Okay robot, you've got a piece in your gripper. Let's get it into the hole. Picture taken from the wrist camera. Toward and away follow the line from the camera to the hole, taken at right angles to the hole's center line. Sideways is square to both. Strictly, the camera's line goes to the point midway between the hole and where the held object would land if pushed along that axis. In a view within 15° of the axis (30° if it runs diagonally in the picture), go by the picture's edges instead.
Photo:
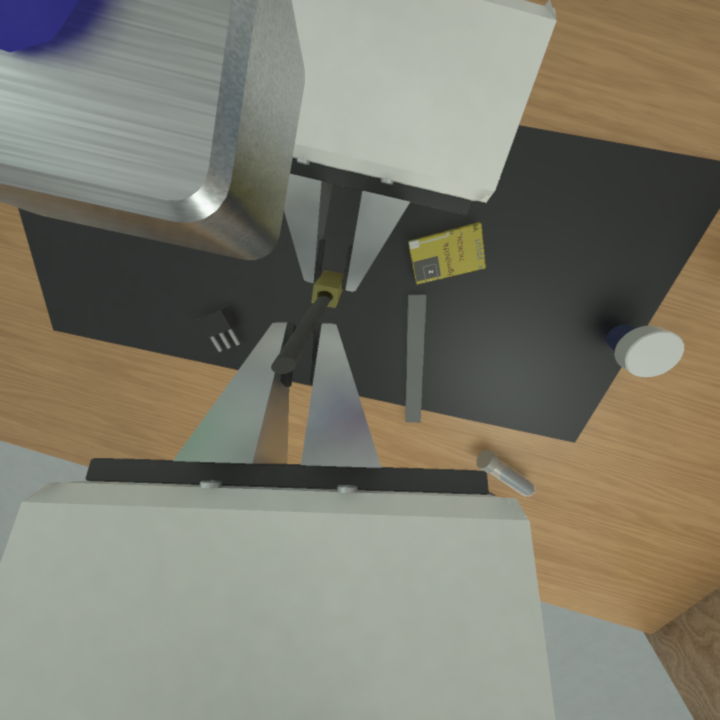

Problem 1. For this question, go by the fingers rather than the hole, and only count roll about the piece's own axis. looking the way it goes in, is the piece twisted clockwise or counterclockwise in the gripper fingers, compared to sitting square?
counterclockwise
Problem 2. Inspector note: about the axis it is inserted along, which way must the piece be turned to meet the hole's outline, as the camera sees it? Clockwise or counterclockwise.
clockwise
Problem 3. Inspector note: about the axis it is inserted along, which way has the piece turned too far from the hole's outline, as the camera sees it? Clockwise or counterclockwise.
counterclockwise
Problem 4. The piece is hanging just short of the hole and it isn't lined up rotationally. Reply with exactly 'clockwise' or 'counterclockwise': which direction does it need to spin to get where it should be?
clockwise
